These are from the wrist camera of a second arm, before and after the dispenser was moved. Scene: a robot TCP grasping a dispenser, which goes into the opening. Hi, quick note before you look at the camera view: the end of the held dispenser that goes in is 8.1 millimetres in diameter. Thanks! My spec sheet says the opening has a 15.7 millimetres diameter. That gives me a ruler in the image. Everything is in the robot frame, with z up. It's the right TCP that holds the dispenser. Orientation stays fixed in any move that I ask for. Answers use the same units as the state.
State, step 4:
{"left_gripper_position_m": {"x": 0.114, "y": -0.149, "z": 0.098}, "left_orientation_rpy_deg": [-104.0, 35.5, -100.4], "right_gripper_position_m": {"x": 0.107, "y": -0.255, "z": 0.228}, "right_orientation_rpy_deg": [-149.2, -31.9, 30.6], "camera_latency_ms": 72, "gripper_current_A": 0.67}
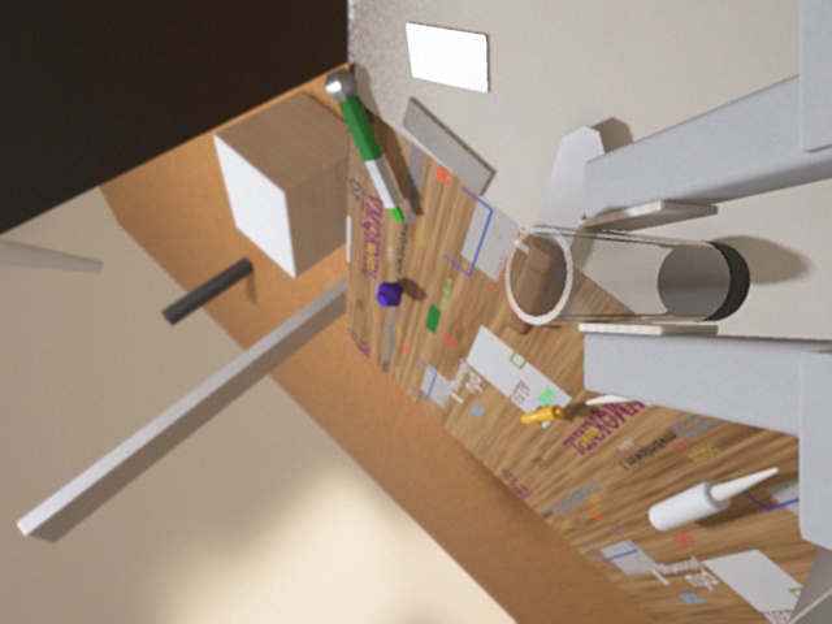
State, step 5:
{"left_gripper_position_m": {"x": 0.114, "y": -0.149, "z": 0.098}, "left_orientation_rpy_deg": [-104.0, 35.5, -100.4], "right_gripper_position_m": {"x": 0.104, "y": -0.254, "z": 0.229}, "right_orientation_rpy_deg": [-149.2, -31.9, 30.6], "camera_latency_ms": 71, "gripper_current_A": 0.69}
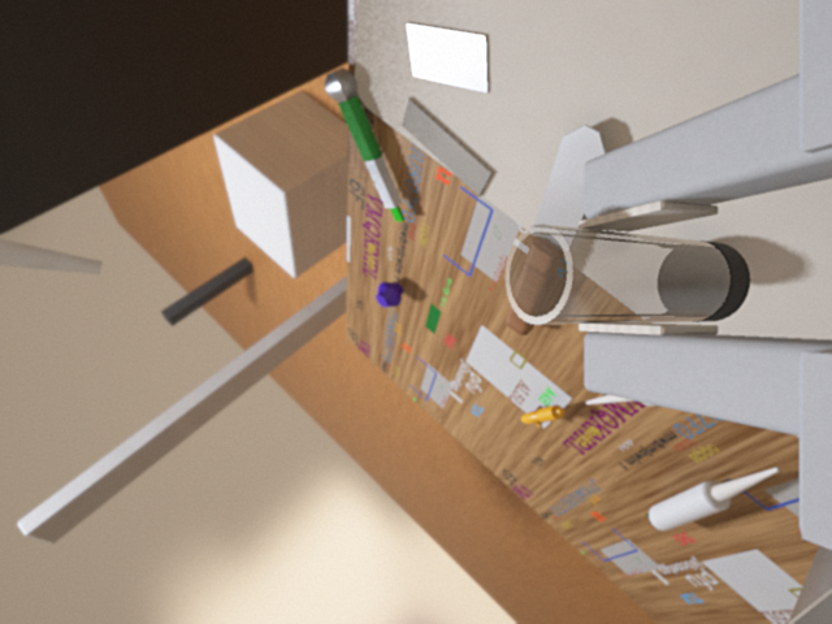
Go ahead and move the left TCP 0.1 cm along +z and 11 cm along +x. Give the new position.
{"x": 0.224, "y": -0.149, "z": 0.099}
